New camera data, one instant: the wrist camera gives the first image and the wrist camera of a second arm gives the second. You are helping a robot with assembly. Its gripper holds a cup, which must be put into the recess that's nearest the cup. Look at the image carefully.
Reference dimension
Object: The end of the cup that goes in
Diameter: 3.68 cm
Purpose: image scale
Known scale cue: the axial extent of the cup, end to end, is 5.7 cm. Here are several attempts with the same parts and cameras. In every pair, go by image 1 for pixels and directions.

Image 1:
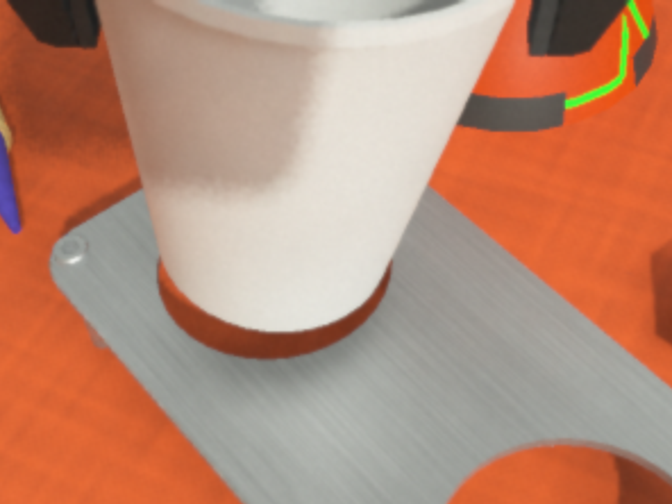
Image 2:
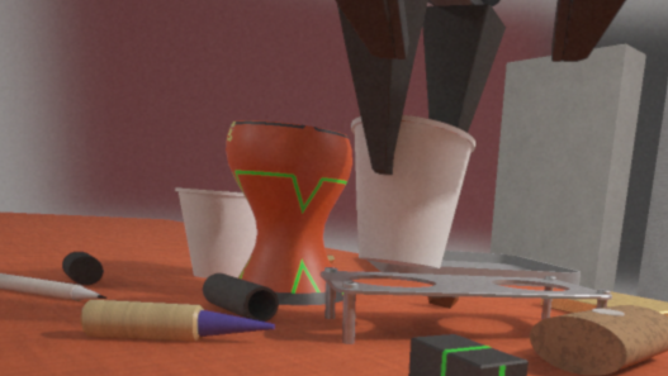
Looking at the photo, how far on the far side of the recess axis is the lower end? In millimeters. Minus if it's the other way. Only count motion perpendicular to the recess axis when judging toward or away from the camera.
-2.4
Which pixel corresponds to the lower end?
(273, 238)
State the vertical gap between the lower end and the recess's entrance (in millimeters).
8.2 mm

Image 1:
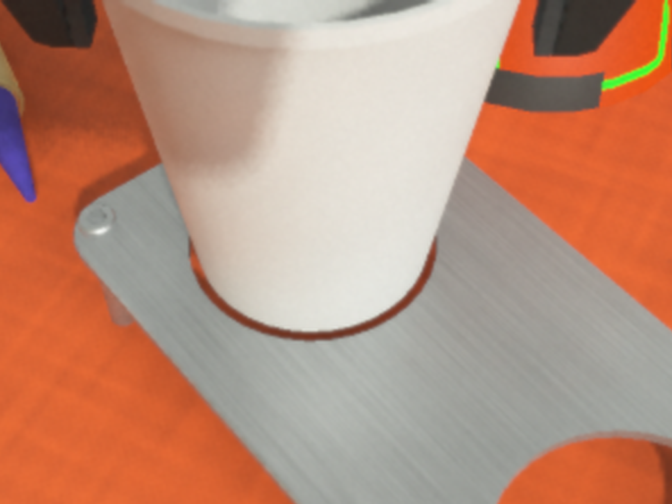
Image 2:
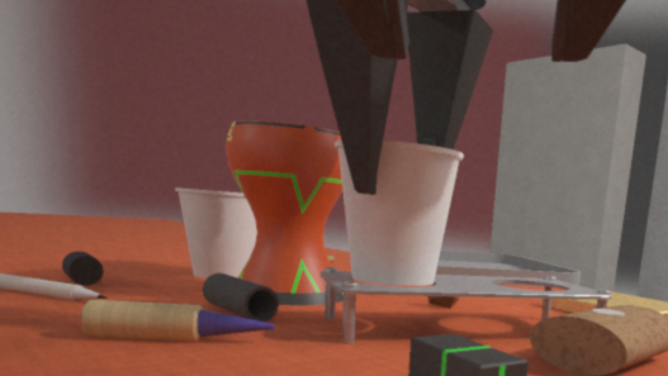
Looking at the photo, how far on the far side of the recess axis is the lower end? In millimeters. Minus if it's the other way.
0.0
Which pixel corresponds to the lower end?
(312, 238)
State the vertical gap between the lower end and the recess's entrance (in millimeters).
0.4 mm
